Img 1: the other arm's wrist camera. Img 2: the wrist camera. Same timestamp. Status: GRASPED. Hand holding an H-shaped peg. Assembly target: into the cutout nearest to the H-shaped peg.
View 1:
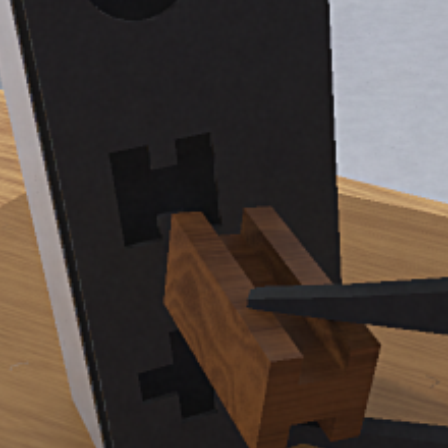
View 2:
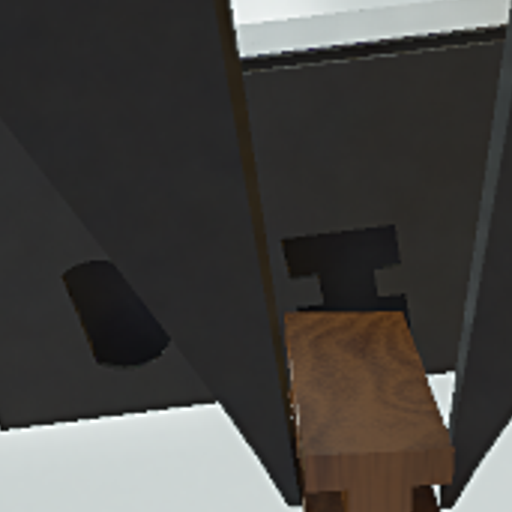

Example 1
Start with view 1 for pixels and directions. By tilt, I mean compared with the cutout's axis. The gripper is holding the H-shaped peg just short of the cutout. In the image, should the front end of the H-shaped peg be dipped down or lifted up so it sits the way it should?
down

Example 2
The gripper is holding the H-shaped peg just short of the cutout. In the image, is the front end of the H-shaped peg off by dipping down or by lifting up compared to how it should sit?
up

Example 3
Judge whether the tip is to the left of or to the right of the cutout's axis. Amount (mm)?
Left, 1.1 mm

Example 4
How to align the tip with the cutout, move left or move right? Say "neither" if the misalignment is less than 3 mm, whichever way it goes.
neither

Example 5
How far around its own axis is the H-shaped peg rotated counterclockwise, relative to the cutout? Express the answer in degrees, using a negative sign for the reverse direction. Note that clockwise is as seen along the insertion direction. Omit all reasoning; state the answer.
-10

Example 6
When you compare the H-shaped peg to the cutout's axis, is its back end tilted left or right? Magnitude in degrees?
0°

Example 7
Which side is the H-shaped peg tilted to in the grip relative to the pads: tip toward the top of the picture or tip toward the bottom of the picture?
Up

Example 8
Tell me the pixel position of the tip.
(217, 254)

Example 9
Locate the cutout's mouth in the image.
(168, 191)

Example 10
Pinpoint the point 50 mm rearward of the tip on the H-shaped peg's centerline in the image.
(317, 401)

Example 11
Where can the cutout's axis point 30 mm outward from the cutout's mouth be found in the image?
(212, 243)

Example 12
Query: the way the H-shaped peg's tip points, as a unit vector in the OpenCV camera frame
[-0.46, -0.59, 0.67]

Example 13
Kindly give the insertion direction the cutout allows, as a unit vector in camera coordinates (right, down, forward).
[-0.46, -0.49, 0.74]

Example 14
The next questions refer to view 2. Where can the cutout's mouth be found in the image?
(348, 287)

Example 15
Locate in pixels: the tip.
(345, 366)

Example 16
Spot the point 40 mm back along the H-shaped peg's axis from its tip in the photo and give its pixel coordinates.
(371, 478)

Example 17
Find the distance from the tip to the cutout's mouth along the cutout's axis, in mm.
35.8 mm

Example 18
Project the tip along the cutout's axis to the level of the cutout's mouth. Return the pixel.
(348, 292)

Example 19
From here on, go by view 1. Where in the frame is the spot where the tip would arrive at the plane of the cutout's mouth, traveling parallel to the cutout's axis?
(163, 191)

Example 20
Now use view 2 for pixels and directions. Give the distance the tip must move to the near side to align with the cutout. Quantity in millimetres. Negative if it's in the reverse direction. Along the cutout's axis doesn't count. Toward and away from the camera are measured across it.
1.1

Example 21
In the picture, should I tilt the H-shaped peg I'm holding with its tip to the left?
No

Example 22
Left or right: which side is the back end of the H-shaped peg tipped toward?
Right
